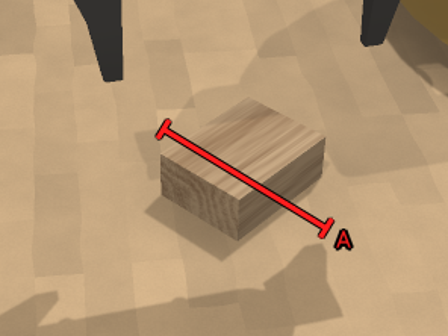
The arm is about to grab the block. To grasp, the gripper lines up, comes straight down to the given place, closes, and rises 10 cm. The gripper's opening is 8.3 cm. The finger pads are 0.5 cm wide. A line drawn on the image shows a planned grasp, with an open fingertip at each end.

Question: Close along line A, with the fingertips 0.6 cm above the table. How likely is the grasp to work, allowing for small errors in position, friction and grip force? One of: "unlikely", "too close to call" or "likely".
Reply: likely
